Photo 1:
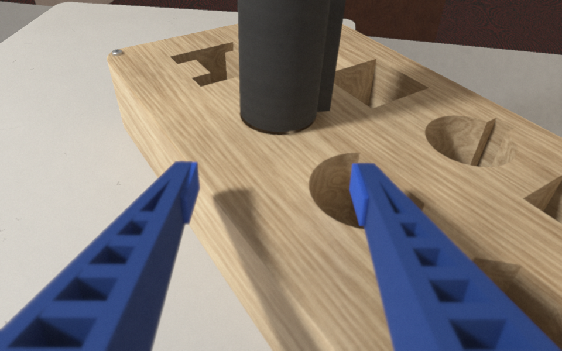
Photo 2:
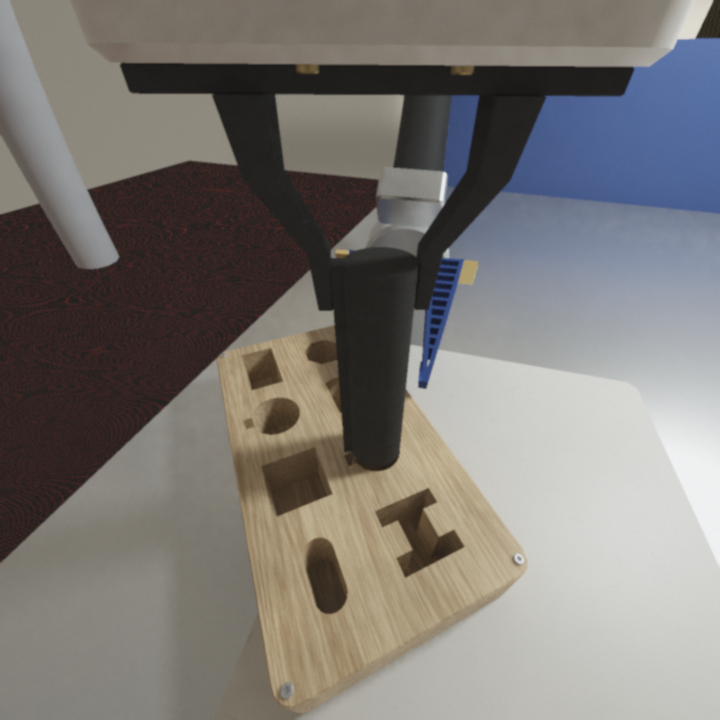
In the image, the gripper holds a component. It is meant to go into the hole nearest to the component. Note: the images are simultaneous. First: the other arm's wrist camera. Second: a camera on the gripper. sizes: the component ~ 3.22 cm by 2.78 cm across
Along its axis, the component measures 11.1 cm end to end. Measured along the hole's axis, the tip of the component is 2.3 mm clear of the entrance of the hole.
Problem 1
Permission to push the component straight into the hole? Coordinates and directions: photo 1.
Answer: Not yet. Tilt the component's back end 2° away from the camera, pivoting on its lower end. Twist it 22° counterclockwise, as seen from its back end. Shift the component 1.0 mm away from the camera. Then guide it straight in.
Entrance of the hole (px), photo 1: (278, 113)
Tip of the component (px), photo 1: (278, 109)
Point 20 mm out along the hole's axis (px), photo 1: (279, 62)
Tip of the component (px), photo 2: (376, 445)
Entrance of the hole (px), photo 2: (375, 449)
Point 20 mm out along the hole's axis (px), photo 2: (376, 428)
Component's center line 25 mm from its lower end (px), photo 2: (376, 416)
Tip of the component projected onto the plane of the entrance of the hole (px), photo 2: (375, 448)
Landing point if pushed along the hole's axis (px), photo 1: (278, 114)

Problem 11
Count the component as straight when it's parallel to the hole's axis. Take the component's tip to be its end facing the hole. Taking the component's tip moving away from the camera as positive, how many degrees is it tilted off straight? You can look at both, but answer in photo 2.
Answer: -2°

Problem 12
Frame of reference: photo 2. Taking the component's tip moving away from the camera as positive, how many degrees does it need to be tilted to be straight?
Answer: 2°
